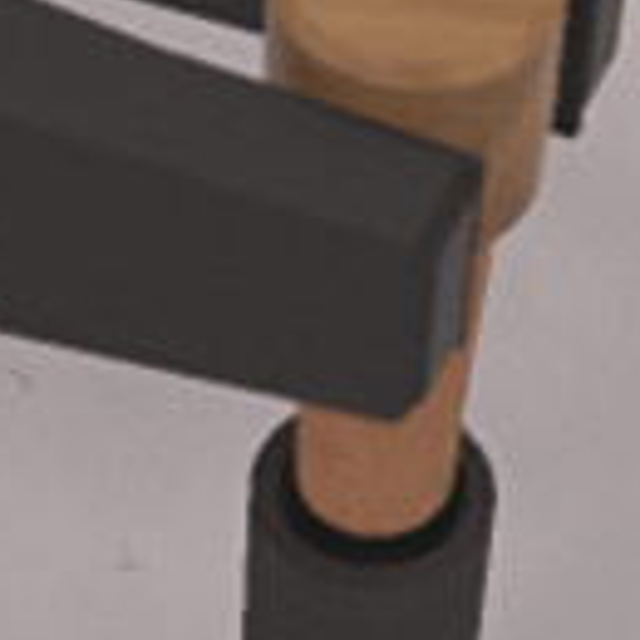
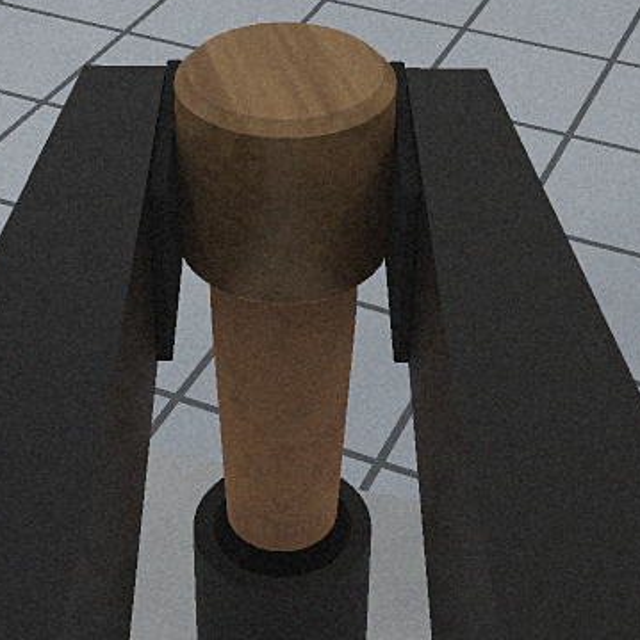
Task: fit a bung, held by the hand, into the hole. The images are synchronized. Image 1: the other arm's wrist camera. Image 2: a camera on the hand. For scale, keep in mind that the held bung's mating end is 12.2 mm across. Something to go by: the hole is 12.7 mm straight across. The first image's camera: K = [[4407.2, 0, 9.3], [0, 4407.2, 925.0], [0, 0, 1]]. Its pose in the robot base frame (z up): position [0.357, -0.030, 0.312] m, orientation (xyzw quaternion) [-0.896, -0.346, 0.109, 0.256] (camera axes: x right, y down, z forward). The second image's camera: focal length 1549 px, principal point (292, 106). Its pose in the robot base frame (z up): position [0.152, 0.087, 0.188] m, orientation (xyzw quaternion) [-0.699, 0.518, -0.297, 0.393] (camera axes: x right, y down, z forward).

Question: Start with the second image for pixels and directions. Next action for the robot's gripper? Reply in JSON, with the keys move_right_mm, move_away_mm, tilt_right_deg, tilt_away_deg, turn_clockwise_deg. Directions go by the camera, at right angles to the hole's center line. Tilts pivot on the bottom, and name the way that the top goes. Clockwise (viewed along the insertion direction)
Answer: {"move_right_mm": 0.0, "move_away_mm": 0.0, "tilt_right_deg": 0, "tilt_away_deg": 0, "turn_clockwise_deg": 0}
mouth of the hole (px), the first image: (372, 490)
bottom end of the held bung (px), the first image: (374, 473)
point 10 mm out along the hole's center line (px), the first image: (380, 394)
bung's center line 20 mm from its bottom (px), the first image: (391, 273)
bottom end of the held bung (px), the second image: (281, 510)
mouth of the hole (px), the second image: (282, 524)
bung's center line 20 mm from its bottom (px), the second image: (283, 340)
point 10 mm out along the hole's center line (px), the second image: (282, 443)
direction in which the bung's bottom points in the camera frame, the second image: [-0.01, 0.86, 0.51]
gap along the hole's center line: 1.8 mm
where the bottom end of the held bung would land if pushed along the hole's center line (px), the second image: (281, 523)
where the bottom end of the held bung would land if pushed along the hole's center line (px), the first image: (373, 489)
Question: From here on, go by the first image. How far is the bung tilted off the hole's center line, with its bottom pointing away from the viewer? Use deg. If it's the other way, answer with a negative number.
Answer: 0
